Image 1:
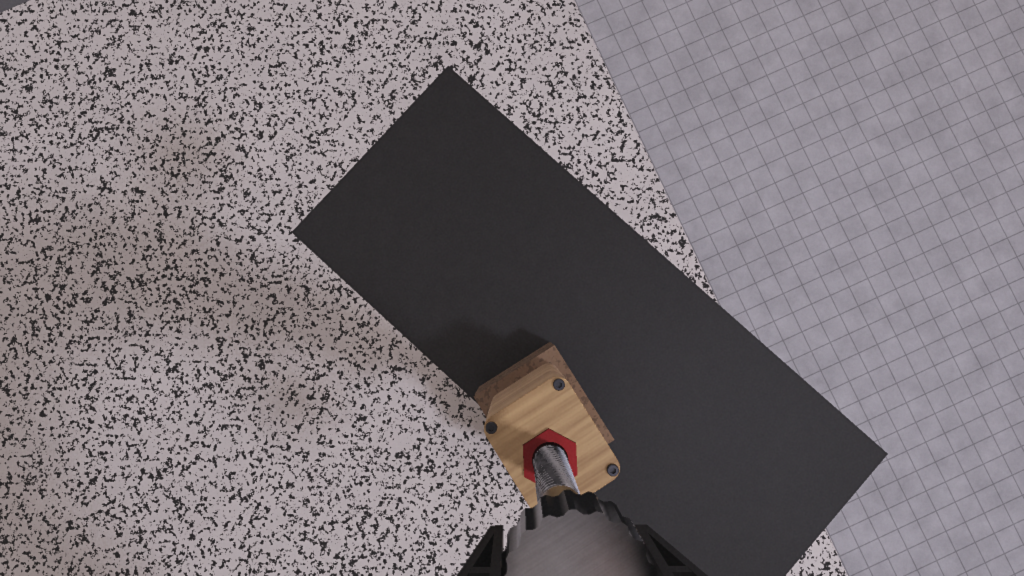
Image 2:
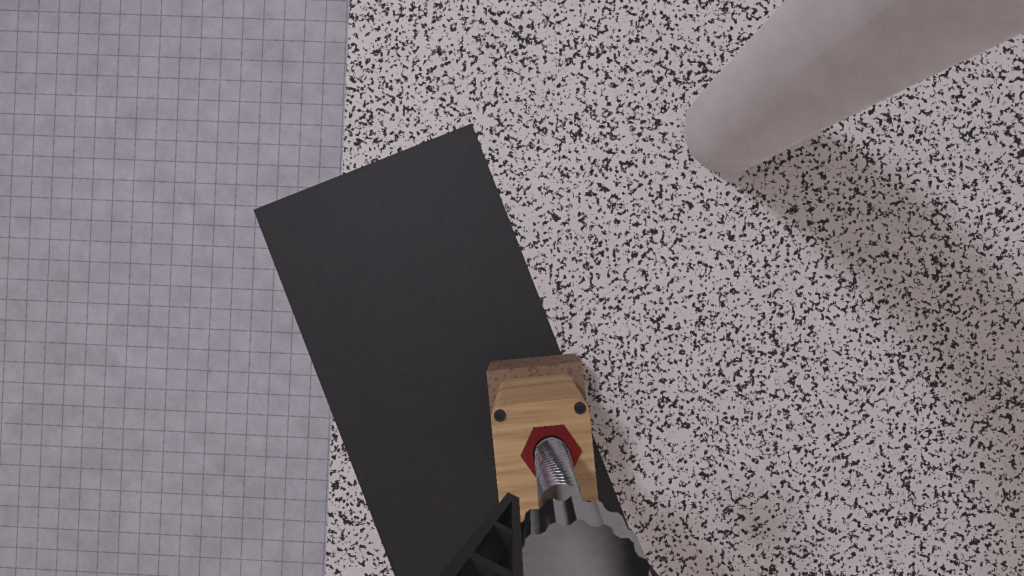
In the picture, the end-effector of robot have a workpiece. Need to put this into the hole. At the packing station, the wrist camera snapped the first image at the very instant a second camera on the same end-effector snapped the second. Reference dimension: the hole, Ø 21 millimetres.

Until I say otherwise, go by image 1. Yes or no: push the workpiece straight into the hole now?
Yes. It's lined up and straight, so slide it straight in.
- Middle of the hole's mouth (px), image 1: (550, 460)
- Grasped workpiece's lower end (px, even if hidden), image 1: (550, 461)
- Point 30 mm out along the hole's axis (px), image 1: (554, 479)
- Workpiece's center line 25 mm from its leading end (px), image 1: (553, 477)
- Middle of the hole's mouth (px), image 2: (551, 453)
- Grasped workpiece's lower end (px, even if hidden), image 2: (551, 453)
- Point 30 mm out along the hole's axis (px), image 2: (555, 475)
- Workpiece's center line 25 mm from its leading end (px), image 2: (554, 471)
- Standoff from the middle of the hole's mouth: 1 mm
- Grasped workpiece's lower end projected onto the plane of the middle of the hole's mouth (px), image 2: (551, 453)
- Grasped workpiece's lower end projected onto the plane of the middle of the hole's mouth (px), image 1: (550, 460)
